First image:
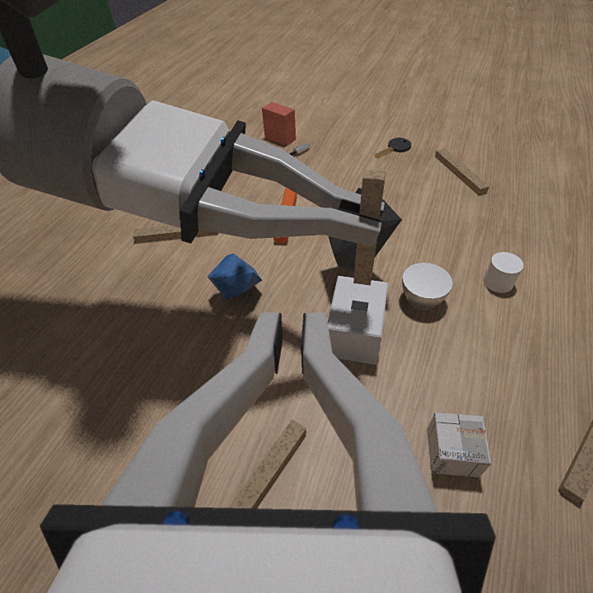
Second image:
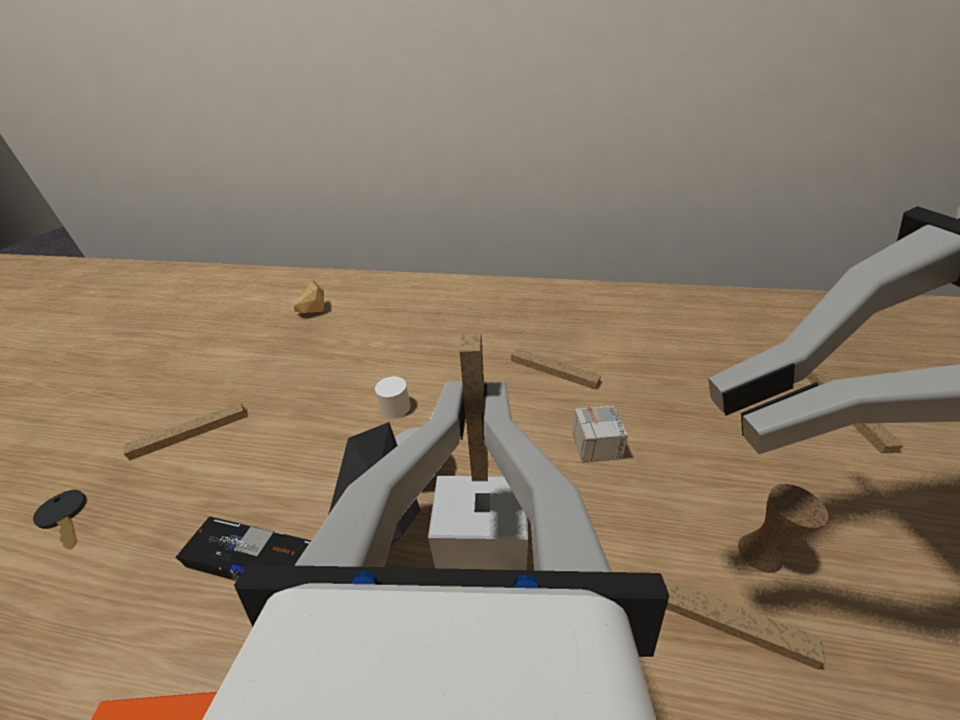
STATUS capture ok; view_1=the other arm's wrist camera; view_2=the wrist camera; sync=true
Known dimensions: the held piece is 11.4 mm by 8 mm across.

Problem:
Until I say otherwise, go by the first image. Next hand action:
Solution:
It's lined up and straight, so guide it straight in.
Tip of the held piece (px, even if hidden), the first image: (362, 280)
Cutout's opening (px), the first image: (359, 305)
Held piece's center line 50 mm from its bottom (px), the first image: (369, 222)
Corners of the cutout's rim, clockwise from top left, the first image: (352, 300), (368, 302), (367, 311), (350, 309)
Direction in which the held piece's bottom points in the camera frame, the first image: [0.04, 0.65, 0.76]
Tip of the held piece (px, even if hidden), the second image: (480, 472)
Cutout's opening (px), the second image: (482, 502)
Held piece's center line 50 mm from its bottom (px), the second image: (475, 401)
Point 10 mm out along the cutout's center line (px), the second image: (481, 491)
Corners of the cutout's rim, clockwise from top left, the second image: (475, 493), (490, 493), (489, 512), (474, 512)
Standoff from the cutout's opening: 26.7 mm
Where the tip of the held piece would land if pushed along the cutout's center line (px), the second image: (482, 502)
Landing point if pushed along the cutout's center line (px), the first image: (359, 305)
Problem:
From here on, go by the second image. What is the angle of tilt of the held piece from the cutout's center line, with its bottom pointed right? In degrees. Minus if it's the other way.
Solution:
0
